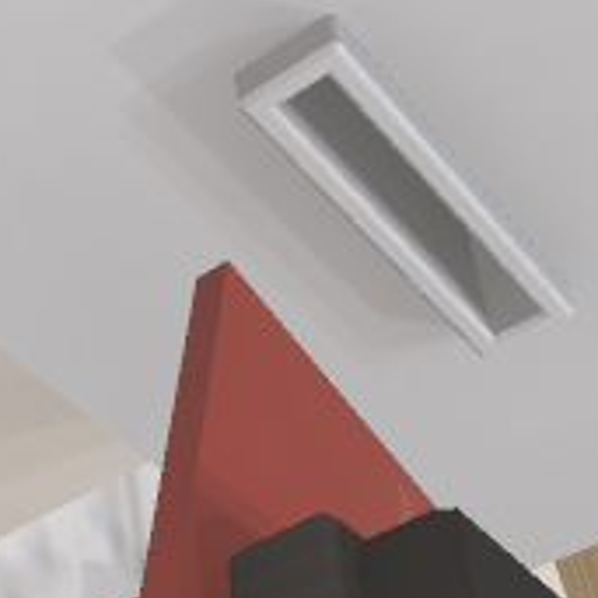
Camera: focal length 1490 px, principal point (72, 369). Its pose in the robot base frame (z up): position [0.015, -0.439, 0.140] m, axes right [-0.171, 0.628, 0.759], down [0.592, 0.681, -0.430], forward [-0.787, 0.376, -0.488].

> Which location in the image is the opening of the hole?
(419, 220)

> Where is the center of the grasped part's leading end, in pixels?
(341, 419)

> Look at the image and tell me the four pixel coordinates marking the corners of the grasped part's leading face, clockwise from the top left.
(196, 276), (228, 257), (473, 549), (442, 563)

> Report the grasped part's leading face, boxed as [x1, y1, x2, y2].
[196, 257, 473, 563]

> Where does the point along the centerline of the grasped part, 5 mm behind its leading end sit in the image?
(339, 474)

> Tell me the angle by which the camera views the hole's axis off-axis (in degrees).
44 degrees

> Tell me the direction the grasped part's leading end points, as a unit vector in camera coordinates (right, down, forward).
[0.16, -0.56, 0.81]

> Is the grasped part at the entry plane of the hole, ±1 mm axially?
No

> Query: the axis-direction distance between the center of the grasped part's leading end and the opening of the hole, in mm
13.9 mm

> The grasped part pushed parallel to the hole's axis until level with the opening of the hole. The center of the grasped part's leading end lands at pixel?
(315, 247)

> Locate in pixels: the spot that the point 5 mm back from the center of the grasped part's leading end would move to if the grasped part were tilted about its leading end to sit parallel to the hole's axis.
(352, 490)

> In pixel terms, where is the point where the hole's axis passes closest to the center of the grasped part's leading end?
(457, 392)

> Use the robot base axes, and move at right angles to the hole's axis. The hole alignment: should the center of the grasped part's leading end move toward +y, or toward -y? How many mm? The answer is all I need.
+y, 2.1 mm

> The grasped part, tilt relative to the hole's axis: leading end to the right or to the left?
Right

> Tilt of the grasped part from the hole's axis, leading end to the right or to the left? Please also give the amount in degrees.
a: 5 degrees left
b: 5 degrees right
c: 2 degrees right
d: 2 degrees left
b

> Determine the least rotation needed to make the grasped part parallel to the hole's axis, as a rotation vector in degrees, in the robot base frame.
[-1, 2, 16]

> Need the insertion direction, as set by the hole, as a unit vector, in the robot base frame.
[-0.97, -0.26, 0.00]

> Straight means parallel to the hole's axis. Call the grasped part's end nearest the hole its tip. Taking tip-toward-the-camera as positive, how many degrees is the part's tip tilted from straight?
-16 degrees

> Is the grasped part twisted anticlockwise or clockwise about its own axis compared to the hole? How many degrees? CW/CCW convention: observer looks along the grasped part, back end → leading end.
Anticlockwise, 1 degree
